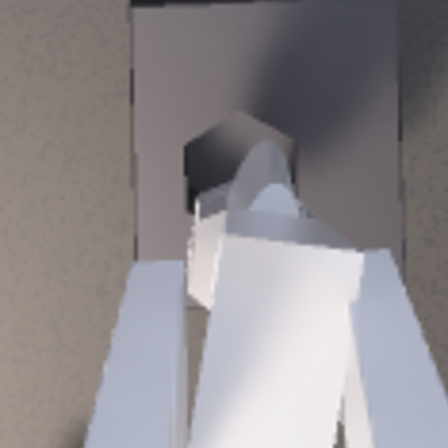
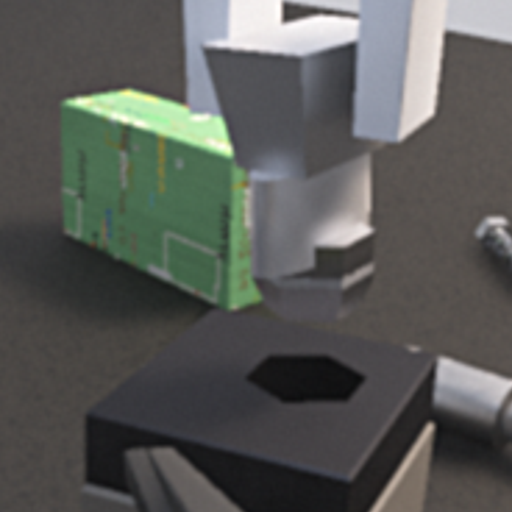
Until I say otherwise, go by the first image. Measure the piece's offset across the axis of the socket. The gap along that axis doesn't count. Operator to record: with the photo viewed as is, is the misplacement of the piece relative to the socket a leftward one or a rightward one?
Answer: Rightward
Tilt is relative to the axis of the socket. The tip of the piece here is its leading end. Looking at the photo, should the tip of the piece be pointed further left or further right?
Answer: It should be pointed further right.
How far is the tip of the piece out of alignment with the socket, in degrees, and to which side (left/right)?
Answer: 2 degrees, left
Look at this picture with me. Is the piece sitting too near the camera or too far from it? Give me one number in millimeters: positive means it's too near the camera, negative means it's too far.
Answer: -2.0 mm
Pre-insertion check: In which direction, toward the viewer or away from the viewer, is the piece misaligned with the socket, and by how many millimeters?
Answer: Away from the viewer, 2.0 mm
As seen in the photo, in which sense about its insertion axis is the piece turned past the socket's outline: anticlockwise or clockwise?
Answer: clockwise
